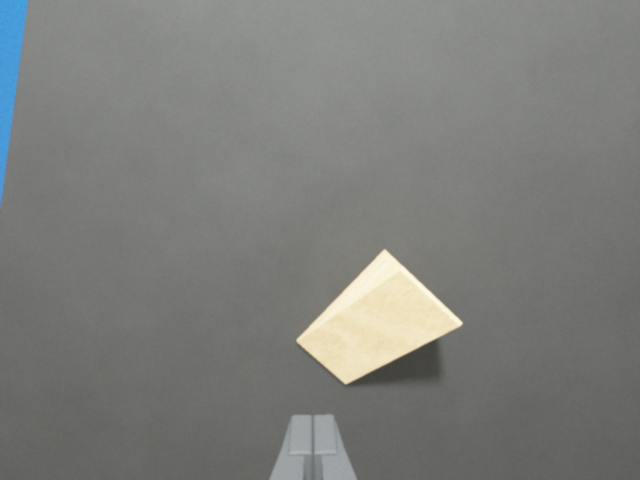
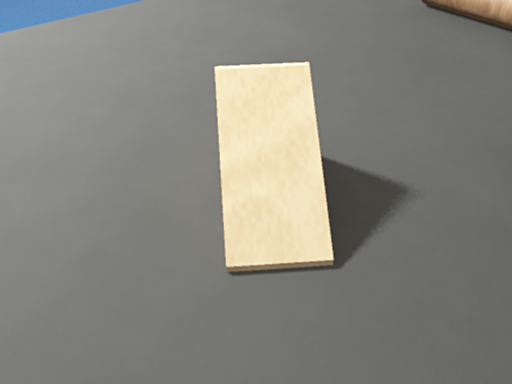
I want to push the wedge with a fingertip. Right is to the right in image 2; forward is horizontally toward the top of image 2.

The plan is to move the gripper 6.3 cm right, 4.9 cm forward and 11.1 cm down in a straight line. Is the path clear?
No
